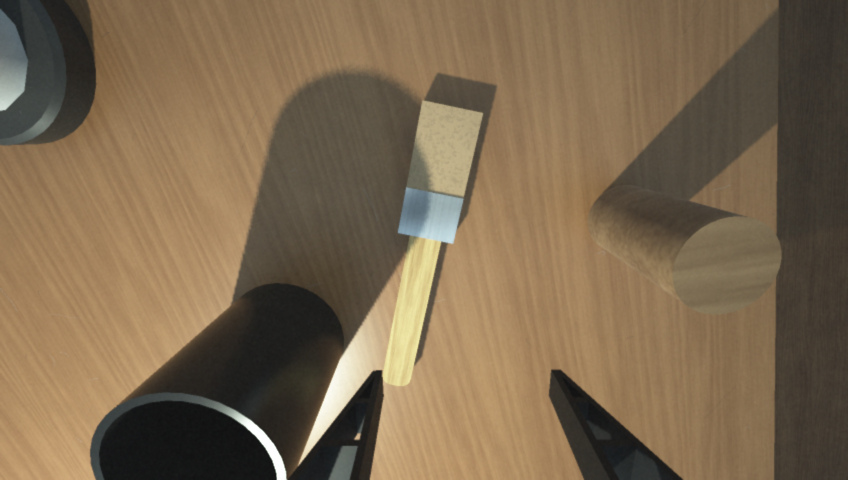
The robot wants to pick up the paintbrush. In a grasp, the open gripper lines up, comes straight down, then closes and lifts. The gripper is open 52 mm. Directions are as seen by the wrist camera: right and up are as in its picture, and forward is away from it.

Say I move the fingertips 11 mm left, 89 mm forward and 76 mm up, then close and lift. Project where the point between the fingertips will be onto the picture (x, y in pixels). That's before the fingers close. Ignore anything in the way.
(427, 184)

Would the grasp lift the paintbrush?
Yes.
